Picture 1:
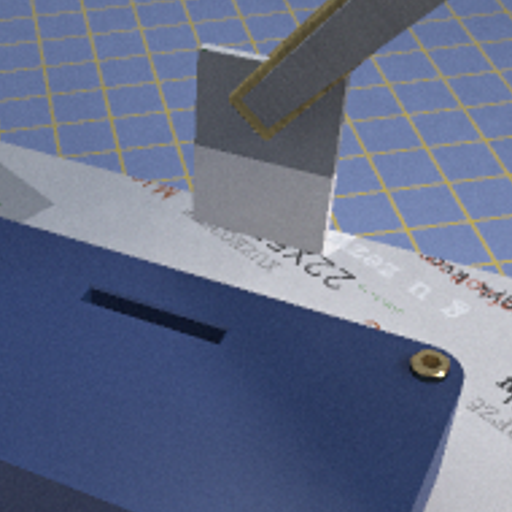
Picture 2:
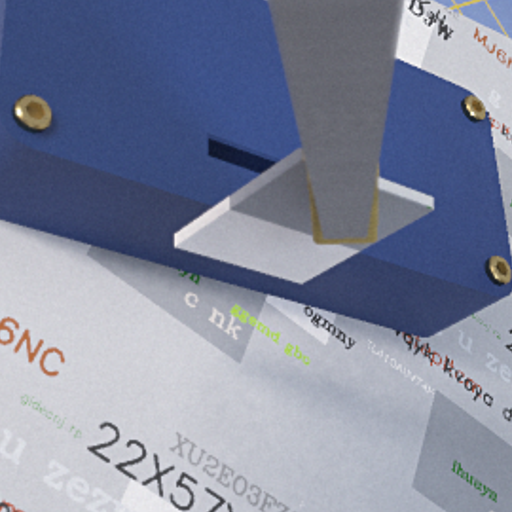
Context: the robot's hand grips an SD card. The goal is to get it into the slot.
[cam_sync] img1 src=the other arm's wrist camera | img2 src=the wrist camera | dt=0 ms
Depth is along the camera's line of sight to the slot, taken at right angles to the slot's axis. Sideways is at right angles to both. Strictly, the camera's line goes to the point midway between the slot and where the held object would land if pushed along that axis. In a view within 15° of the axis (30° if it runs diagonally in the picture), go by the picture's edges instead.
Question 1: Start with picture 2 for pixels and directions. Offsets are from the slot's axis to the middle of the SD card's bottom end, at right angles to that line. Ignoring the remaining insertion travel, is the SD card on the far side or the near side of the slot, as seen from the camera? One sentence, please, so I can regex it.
It is on the near side.

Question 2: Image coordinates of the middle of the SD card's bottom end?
[239, 260]

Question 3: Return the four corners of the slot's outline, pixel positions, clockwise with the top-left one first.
[209, 136], [329, 179], [330, 195], [210, 154]

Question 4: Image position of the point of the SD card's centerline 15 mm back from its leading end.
[296, 225]

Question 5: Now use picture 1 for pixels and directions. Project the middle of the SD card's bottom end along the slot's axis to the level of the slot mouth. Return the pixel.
[256, 249]

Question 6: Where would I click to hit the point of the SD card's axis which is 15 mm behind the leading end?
[264, 158]

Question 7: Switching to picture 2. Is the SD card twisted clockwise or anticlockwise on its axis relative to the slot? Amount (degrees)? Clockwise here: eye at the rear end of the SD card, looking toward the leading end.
0 degrees

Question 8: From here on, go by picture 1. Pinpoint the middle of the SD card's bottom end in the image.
[257, 235]

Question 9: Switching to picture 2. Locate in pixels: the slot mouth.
[271, 167]

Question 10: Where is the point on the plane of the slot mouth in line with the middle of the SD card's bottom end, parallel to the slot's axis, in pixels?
[228, 268]

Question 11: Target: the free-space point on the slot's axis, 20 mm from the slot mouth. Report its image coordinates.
[344, 110]

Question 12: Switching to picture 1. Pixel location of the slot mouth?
[151, 312]

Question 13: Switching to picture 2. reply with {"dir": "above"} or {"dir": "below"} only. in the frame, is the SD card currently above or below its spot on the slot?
{"dir": "below"}

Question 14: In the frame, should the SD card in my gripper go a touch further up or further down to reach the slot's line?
up

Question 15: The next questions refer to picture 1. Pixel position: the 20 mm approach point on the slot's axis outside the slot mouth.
[148, 214]

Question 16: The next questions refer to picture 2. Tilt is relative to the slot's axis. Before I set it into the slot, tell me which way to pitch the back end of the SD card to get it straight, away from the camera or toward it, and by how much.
Away from the camera by 2°

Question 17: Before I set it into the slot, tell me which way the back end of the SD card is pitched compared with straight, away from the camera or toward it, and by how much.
Toward the camera by 2°

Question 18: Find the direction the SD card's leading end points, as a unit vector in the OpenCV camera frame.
[-0.60, 0.38, 0.70]

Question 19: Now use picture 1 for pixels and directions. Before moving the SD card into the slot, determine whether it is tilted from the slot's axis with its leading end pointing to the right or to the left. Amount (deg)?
left, 1 degree
